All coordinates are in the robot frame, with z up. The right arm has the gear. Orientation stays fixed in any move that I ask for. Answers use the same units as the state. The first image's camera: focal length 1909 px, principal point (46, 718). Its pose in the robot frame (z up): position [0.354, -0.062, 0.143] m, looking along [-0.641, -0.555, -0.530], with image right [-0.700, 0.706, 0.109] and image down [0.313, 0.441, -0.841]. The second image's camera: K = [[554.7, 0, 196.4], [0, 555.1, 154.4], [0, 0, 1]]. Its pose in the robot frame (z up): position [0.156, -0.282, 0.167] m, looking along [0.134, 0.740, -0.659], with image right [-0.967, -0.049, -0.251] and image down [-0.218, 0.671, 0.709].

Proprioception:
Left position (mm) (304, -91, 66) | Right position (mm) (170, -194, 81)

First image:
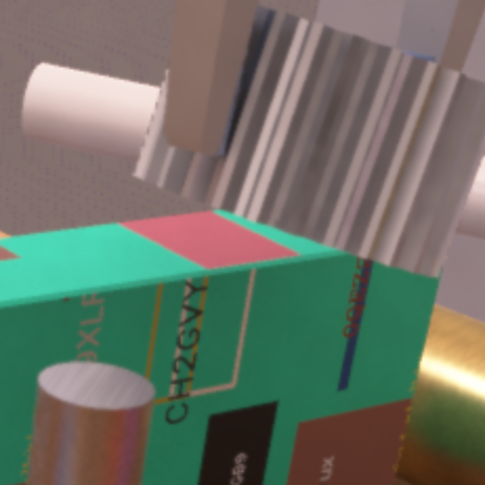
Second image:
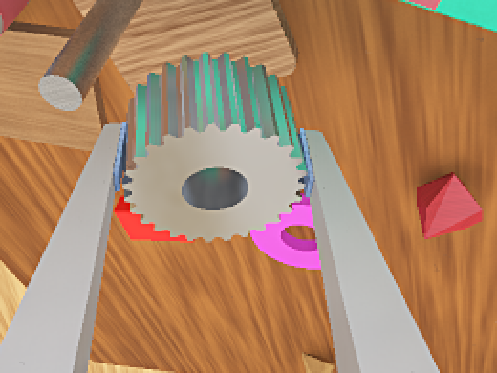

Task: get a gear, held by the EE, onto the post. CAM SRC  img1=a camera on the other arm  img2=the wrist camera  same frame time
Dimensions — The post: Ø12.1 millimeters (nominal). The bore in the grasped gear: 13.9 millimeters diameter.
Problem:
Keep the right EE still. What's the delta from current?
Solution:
(0, 0, 0)
